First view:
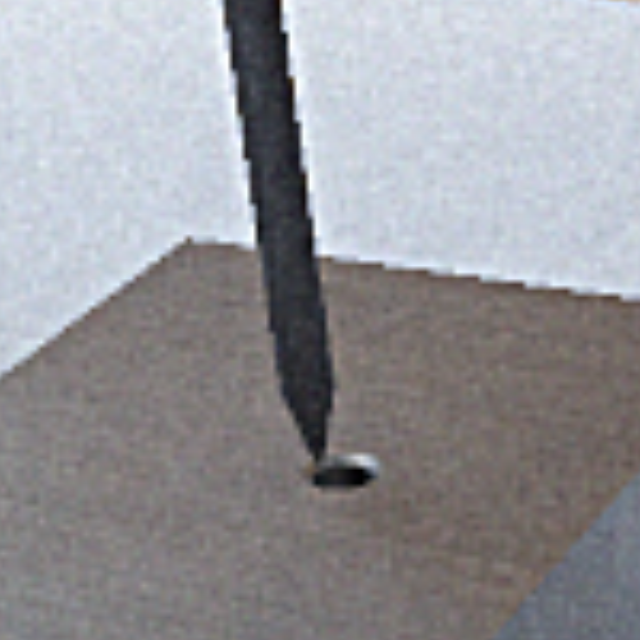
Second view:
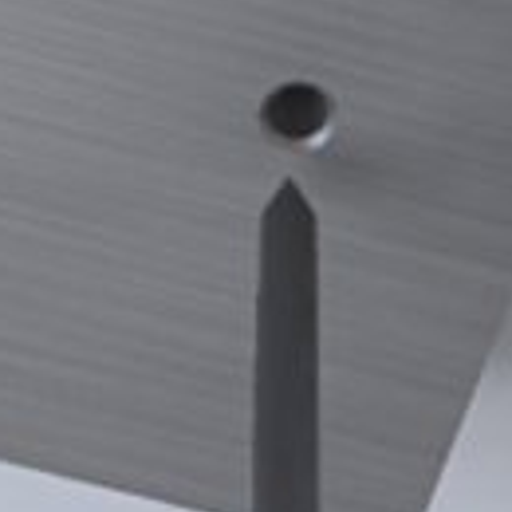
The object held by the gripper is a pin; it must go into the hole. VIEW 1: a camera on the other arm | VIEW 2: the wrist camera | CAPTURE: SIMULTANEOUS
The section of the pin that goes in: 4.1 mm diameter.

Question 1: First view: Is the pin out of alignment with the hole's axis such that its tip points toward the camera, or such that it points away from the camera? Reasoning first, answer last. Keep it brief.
Tip at (318, 463)
30 mm back along its center line: (262, 78)
If it were straight, that would be at (277, 79)
The difference has a component of 3.8 px away from the camera
At about 4.77 px/mm, that's 3.8 / 4.77 = 0.8 mm
Its rear end leans asin(0.8 / 30) = 2° that way, so its tip points toward the camera
So: toward
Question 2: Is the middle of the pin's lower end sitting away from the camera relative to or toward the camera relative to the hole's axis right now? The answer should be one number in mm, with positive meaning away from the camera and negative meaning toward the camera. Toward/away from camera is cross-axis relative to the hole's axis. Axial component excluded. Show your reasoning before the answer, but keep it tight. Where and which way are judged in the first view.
The first view: tip at (318, 463), hole at (342, 471)
The second view: tip at (288, 181), hole at (298, 116)
Let g be the gap along the axis, d the offset away from the first view's camera, and s the offset to the right in the first view
s ≈ -1.7 mm
In the first view it looks 0.7 mm out along the axis: 0.89 g + 0.46 d = 0.7
In the second view it looks 4.7 mm out along the axis: 0.47 g - 0.87 d - 0.14 s = 4.7
Solving: g = 2.7 mm, d = -3.7 mm
So: -3.7
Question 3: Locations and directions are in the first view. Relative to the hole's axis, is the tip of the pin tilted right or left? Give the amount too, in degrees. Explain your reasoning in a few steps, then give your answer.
Tip at (318, 463)
30 mm back along its center line: (262, 78)
If it were straight, that would be at (277, 79)
The difference has a component of 15.1 px left
At about 14.42 px/mm, that's 15.1 / 14.42 = 1.0 mm
Its rear end leans asin(1.0 / 30) = 2° that way, so its tip points right
So: 2° right
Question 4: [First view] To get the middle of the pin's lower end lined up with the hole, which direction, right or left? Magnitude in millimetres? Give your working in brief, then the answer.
Tip at (318, 463), hole at (342, 471)
Gap along the axis ≈ 2.7 mm
Pushed straight in, it lands at (322, 496)
Its miss has a component of 22.9 px left
Scale that way ≈ 13.58 px/mm
Offset = 22.9 / 13.58 = 1.7 mm
So: 1.7 mm right
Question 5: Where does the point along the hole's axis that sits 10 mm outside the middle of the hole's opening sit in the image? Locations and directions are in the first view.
(330, 350)
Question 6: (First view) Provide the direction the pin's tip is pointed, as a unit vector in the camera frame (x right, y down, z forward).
[0.17, 0.94, 0.31]
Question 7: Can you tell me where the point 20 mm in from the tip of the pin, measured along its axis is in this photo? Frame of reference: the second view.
(287, 326)
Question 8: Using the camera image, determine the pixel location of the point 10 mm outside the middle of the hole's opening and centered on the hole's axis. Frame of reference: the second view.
(303, 182)
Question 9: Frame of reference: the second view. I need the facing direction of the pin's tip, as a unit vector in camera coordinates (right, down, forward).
[0.06, -0.35, 0.94]
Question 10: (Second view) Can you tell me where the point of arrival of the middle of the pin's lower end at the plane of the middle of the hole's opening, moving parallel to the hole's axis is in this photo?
(287, 163)
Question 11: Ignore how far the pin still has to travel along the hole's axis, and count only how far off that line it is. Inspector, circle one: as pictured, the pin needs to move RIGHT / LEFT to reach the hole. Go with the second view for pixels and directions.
Right
